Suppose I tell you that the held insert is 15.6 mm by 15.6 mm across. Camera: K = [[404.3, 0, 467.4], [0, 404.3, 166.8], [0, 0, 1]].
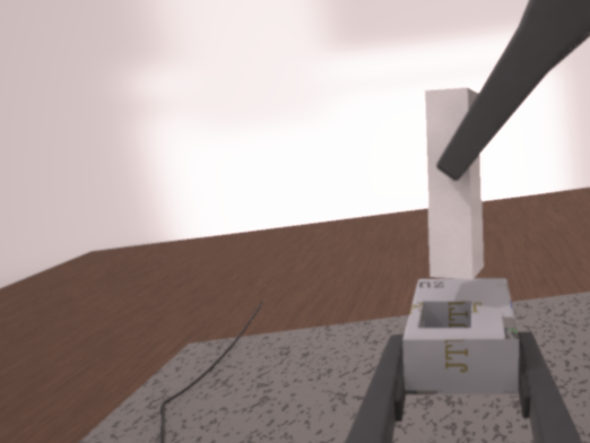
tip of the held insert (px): (457, 271)
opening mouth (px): (446, 313)
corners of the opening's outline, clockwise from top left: (423, 300), (471, 300), (471, 327), (417, 327)
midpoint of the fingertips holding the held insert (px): (448, 172)
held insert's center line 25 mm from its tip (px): (455, 203)
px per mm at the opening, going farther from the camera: 1.6
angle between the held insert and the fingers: 37°
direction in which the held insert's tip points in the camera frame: [0.03, 1.00, 0.04]
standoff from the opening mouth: 10 mm
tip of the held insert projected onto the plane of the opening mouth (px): (458, 297)
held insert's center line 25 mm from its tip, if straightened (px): (457, 205)
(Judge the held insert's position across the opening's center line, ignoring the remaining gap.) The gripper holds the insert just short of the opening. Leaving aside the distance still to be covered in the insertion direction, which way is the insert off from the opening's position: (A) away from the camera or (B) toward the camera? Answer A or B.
A
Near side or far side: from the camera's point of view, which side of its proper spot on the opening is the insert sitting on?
Far side
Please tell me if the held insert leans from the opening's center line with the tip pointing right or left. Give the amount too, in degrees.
1° right
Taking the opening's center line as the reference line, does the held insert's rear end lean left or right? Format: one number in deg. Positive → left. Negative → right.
1
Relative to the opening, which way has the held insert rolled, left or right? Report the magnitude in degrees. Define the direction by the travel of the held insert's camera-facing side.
16° left
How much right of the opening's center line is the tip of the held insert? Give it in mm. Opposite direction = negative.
4
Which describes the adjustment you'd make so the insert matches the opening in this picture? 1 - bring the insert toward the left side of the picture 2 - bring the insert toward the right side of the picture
1
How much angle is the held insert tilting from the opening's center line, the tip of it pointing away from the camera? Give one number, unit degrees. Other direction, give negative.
-8
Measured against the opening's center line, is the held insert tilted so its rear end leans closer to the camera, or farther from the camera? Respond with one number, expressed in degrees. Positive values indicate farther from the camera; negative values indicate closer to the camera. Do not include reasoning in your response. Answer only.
8
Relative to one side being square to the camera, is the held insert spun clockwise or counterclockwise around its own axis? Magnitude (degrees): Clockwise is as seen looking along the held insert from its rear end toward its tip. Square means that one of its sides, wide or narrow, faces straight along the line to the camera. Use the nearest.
18° clockwise
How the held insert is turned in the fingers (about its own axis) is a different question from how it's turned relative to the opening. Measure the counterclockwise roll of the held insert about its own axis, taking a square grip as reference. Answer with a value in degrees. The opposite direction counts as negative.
-15
